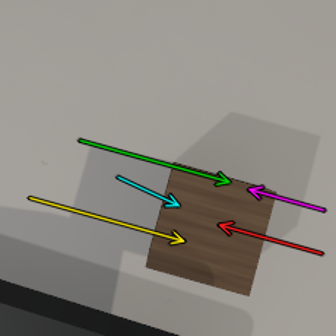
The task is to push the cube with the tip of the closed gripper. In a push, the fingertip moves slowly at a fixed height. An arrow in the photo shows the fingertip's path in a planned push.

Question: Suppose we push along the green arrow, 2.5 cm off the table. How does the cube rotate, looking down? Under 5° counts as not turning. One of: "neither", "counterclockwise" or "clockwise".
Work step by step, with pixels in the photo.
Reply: The push goes from [79, 140] to [229, 182].
In the photo, it goes mostly right.
The center of mass is at [207, 222]. Projected to the push's height, it's at [209, 226].
The push's line passes above the center of mass.
Pushing right, above the center of mass, turns it clockwise.
Answer: clockwise
